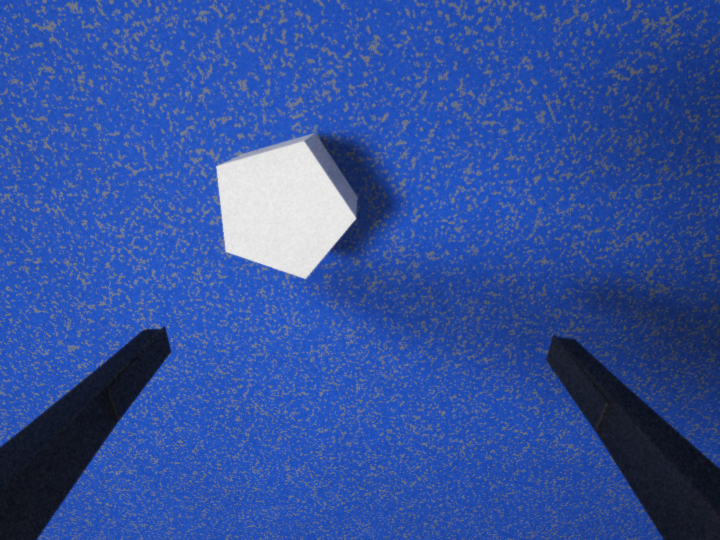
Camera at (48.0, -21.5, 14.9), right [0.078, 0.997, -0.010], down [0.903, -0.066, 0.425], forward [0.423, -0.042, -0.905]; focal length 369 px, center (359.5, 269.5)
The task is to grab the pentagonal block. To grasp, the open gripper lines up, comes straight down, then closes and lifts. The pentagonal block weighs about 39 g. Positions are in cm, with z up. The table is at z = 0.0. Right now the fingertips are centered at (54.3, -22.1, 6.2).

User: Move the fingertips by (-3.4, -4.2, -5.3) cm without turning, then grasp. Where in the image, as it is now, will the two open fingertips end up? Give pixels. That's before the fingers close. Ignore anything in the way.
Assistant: (100, 189) and (385, 195)

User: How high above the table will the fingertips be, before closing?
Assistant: 0.9 cm

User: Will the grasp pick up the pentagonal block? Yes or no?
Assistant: Yes

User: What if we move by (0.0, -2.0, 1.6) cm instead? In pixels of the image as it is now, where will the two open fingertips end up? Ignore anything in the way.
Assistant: (58, 383) and (496, 392)
